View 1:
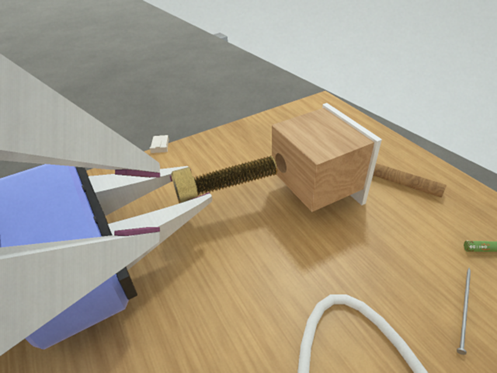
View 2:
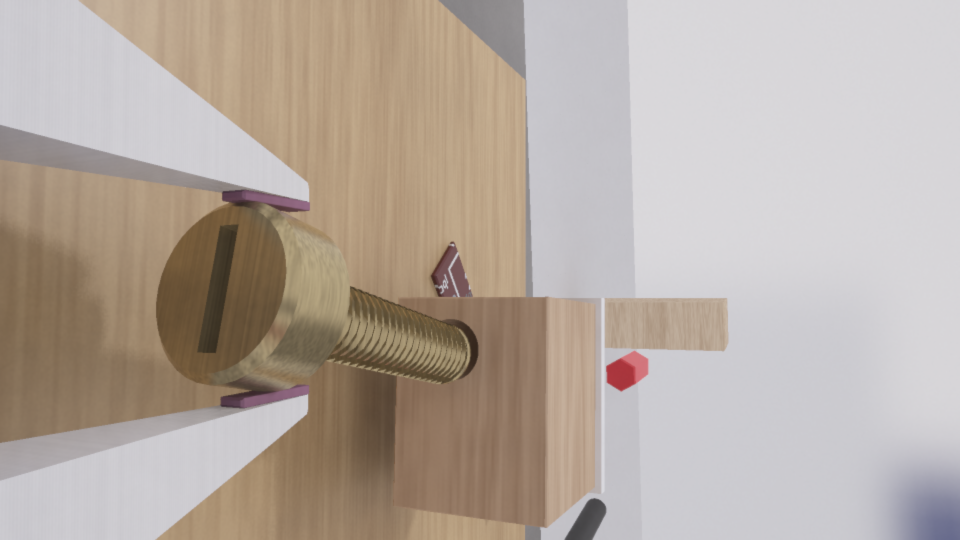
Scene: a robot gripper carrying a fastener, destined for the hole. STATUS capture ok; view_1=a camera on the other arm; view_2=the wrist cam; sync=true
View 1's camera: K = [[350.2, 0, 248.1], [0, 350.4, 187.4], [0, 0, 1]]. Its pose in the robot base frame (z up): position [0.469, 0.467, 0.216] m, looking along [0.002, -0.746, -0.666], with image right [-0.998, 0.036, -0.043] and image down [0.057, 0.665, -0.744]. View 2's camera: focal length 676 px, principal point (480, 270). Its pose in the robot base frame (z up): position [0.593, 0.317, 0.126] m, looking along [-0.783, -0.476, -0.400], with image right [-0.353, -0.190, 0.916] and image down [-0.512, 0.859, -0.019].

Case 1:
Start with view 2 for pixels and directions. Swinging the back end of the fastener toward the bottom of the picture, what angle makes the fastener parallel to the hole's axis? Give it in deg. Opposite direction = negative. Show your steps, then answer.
Leading end at (444, 354)
50 mm back along its center line: (324, 318)
If it were straight, that would be at (326, 362)
The difference has a component of 43.7 px toward the top of the picture
At about 5.23 px/mm, that's 43.7 / 5.23 = 8.4 mm
Its back end leans asin(8.4 / 50) = 10° that way, so its leading end points toward the bottom of the picture
Answer: +10

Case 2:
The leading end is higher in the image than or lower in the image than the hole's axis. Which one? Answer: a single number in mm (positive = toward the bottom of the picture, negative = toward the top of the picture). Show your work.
Leading end at (444, 354), hole at (450, 349)
Gap along the axis ≈ 6.9 mm
Pushed straight in, it lands at (456, 353)
Its miss has a component of 4.3 px toward the bottom of the picture
Scale that way ≈ 3.75 px/mm
Offset = 4.3 / 3.75 = 1.1 mm
Answer: +1.1

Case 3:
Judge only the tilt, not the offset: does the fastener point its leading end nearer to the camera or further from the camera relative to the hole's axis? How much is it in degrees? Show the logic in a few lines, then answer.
If it were straight, the fastener would be seen about 27° from end-on
It's seen about 29° from end-on
Its back end leans 29 - 27 = 2° further from the camera, so its leading end points nearer to the camera
Answer: nearer, 2°

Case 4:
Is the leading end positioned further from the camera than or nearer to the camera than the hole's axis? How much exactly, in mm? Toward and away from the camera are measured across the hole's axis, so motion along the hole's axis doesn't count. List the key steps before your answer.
View 2: leading end at (444, 354), hole at (450, 349)
View 1: leading end at (273, 165), hole at (280, 163)
Let g be the gap along the axis, d the offset away from view 2's camera, and s the offset downward in view 2
s ≈ 1.1 mm
In view 2 it looks 1.6 mm out along the axis: 0.44 g + 0.9 d - 0.01 s = 1.6
In view 1 it looks 5.5 mm out along the axis: 0.9 g + 0.26 d - 0.34 s = 5.5
Solving: g = 7.0 mm, d = -1.6 mm
Answer: nearer, 1.6 mm
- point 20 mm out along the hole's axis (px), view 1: (258, 171)
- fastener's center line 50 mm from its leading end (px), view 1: (211, 181)
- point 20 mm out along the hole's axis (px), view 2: (414, 351)
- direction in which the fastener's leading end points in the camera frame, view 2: [0.42, 0.25, 0.87]
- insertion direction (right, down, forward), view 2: [0.40, 0.08, 0.91]
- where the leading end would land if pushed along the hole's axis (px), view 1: (281, 162)

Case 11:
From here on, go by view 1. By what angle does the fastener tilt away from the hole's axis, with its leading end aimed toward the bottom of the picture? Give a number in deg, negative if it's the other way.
+5
